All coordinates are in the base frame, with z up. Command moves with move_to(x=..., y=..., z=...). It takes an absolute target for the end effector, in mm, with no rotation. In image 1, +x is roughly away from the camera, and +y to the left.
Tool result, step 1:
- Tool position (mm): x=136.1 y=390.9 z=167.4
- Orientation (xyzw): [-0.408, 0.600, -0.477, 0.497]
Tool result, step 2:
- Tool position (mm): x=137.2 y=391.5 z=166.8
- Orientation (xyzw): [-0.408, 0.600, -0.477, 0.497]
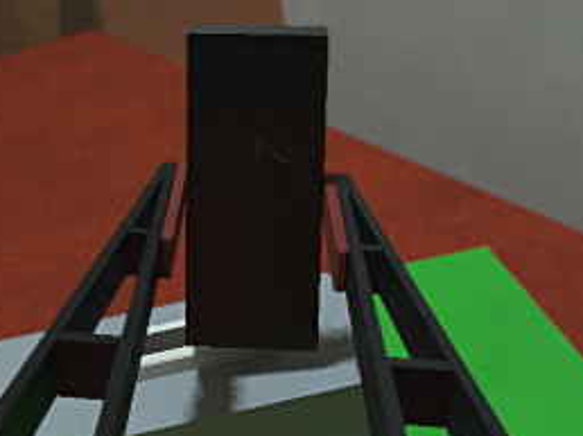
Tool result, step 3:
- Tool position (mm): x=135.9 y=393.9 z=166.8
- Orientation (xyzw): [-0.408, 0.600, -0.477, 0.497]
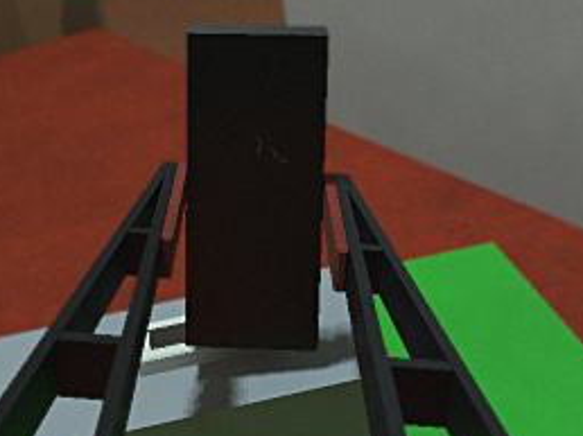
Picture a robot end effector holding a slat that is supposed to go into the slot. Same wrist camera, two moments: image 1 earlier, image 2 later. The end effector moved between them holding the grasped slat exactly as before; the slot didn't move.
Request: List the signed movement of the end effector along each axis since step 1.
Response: x=-0.2 y=3.0 z=-0.6

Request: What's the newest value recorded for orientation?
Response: [-0.408, 0.600, -0.477, 0.497]

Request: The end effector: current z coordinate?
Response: 166.8
